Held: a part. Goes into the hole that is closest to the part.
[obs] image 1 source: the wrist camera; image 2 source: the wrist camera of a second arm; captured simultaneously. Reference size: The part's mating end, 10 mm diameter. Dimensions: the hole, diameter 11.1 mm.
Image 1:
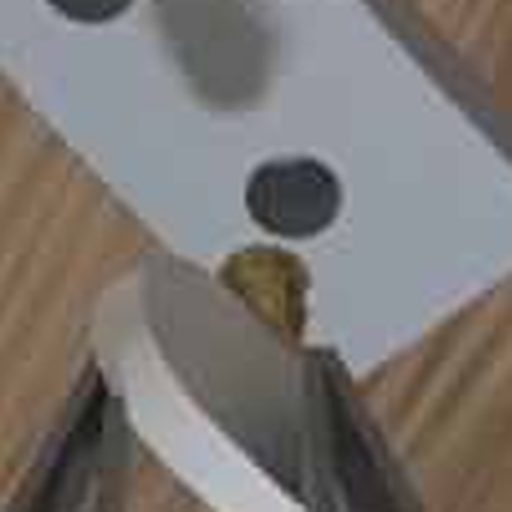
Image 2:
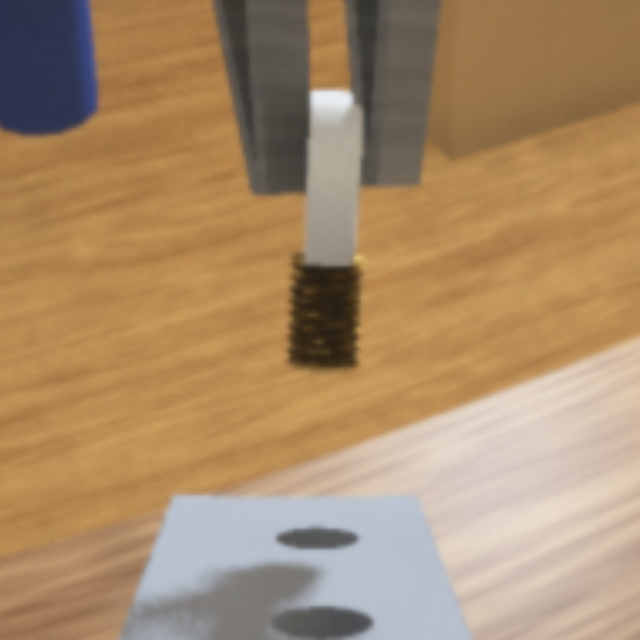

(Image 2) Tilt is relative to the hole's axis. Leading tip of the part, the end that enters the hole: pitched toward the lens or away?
Away
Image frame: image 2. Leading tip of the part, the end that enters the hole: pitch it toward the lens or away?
Toward the lens
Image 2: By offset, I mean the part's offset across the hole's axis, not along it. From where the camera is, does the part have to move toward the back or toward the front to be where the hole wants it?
back
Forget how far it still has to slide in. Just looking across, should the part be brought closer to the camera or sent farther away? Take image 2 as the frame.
farther away
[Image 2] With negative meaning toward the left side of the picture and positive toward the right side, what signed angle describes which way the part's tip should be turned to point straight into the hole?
+3°
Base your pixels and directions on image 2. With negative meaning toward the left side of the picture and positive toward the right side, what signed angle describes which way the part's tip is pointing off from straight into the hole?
-3°
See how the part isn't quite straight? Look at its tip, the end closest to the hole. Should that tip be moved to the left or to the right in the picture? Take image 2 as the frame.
Right
